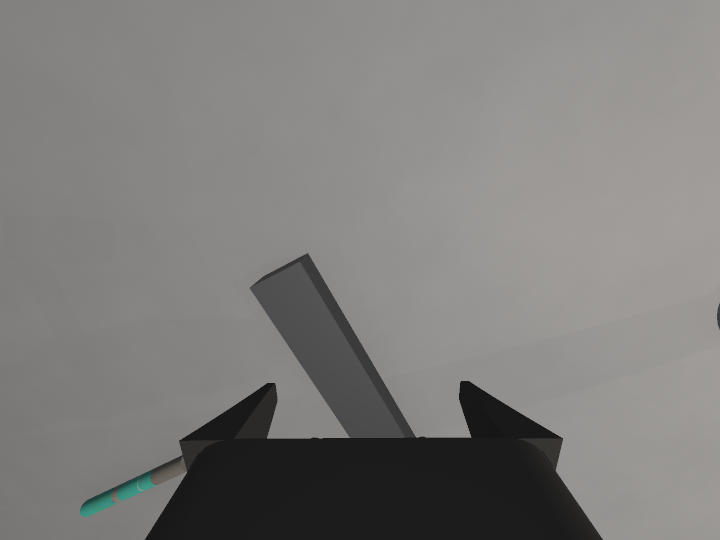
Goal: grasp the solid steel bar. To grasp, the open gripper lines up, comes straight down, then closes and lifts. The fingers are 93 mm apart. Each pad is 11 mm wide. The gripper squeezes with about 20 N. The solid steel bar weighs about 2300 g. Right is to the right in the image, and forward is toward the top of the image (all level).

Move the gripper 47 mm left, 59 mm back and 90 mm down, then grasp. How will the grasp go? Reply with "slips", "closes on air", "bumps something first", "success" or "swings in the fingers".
bumps something first

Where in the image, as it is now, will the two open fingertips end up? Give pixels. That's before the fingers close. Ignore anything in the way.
(261, 373) and (365, 372)
